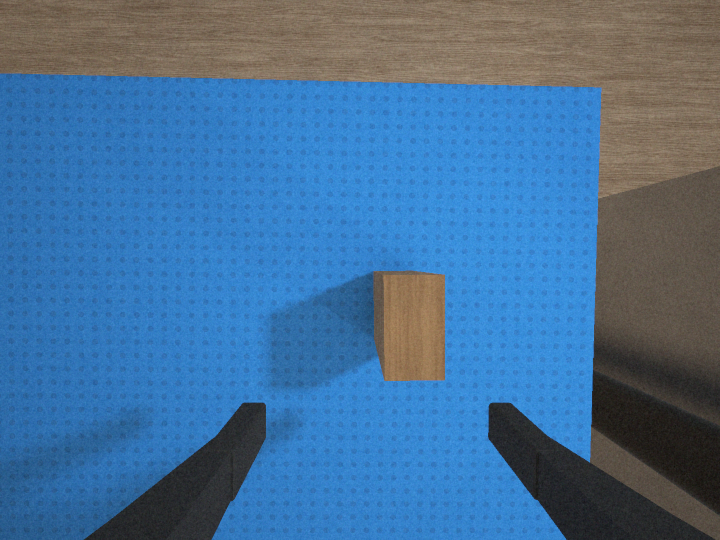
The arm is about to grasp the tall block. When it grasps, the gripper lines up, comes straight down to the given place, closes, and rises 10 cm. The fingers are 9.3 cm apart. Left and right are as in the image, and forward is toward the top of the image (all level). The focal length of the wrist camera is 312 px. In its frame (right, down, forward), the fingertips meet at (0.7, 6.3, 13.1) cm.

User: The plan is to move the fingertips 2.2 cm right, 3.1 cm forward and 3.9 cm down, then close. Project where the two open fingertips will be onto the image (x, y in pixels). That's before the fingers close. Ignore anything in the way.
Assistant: (328, 327) and (499, 328)

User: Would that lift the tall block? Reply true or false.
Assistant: true

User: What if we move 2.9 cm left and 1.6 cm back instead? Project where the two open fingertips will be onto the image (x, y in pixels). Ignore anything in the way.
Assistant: (196, 459) and (419, 459)

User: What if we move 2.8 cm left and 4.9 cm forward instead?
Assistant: (197, 302) and (423, 304)

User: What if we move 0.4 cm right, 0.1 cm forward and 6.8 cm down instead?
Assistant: (302, 365) and (447, 366)

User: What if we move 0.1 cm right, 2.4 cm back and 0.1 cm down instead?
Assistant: (270, 475) and (489, 474)

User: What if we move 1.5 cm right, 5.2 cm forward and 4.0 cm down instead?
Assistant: (314, 289) and (484, 290)

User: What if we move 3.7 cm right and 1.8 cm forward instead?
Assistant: (356, 378) and (576, 378)

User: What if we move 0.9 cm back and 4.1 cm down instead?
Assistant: (287, 399) and (456, 400)
